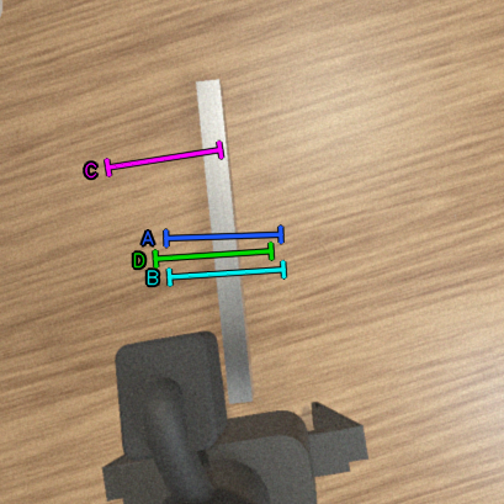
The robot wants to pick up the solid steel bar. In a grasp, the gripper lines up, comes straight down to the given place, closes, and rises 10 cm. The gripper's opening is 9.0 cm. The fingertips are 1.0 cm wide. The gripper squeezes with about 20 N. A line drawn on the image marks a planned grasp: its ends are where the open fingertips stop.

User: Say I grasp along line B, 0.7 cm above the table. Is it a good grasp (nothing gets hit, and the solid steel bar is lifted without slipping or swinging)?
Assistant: Yes.
